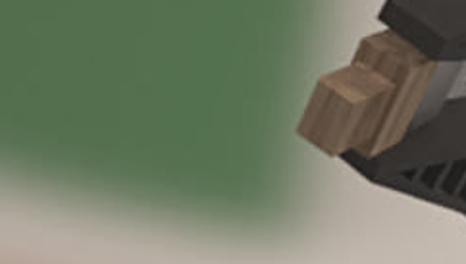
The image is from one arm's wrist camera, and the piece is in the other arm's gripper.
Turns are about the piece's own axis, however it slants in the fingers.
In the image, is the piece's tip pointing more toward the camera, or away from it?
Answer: Toward
